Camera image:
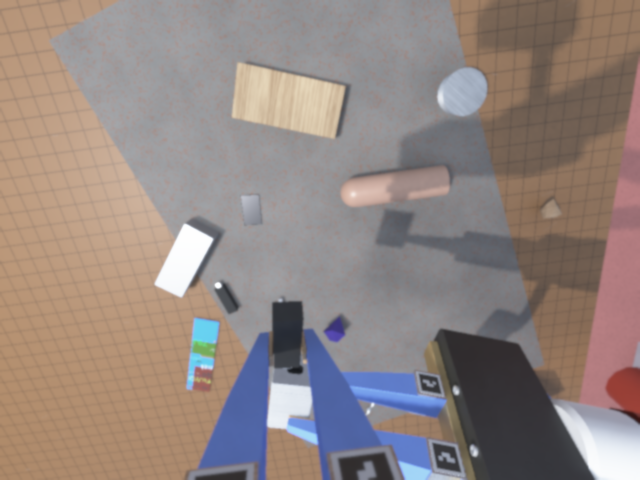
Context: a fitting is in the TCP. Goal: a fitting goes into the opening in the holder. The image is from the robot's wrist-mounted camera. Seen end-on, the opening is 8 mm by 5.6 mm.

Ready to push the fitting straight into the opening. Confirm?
Not yet. Tilt the fitting's rear end 3.2° right and 9.7° away from the camera, pivoting on its tip. Twist it 7.8° clockwise, as seen from its rear end. Shift the fitting 4.7 mm right and 7.5 mm away from the camera. Then push it straight in.
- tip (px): (286, 364)
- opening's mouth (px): (295, 369)
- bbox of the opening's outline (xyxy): [287, 364, 302, 373]
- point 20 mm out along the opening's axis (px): (299, 342)
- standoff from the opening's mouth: 12.1 mm
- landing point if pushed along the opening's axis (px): (284, 380)
